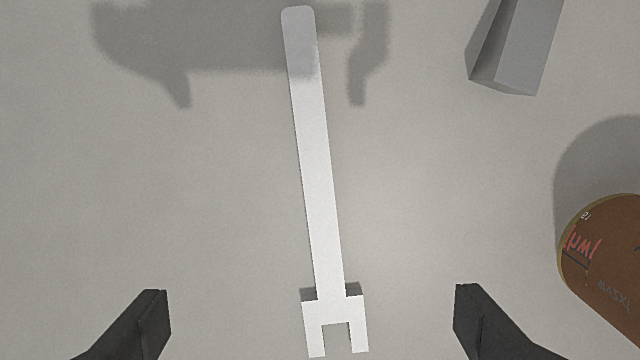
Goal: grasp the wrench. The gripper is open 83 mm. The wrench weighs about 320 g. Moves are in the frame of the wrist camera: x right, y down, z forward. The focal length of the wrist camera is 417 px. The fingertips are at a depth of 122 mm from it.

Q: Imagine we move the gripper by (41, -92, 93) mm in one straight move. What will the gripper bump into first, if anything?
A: The steel wedge

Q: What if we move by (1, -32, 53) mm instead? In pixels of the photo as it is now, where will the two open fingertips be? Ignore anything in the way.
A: (216, 194) and (414, 191)

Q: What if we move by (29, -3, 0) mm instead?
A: (269, 301) and (553, 296)
